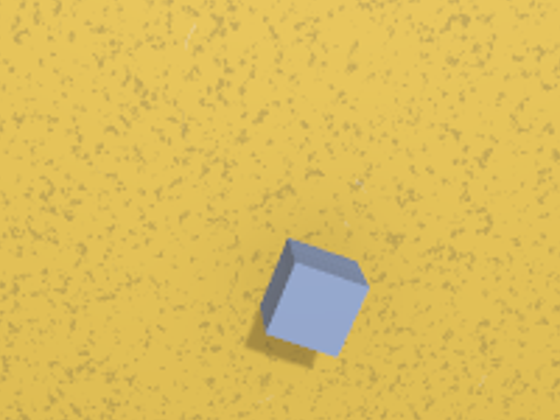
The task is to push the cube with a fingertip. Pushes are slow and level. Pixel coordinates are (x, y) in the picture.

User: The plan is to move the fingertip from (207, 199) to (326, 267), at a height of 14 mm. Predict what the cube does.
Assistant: It slides, and turns clockwise by about 40° (seen from above).
